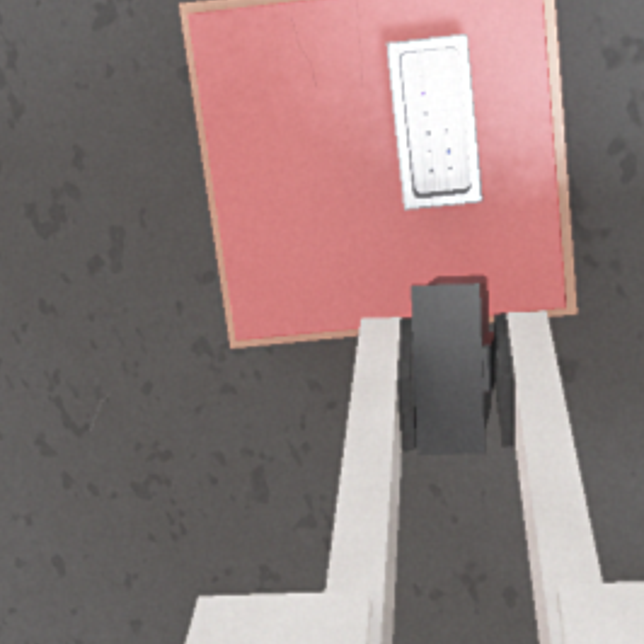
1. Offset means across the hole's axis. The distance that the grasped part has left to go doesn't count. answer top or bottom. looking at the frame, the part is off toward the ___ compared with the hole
bottom
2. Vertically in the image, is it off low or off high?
Low
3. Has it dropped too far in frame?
Yes
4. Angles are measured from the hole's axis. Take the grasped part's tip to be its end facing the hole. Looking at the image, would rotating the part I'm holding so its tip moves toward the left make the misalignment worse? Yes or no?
No
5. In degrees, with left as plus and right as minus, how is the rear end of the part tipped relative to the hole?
+4°
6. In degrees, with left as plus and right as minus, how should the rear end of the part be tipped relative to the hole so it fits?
-4°
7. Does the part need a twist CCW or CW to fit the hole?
It needs a 3° twist CCW.
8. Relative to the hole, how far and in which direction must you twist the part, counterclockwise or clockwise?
Twist it 3° counterclockwise.
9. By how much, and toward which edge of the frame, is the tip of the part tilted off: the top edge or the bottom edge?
5° toward the bottom edge
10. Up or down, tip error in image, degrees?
Down 5°
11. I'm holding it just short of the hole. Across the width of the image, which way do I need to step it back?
To the left.
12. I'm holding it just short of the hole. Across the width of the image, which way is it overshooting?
To the right.
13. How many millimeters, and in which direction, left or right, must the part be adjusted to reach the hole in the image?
4 mm, left
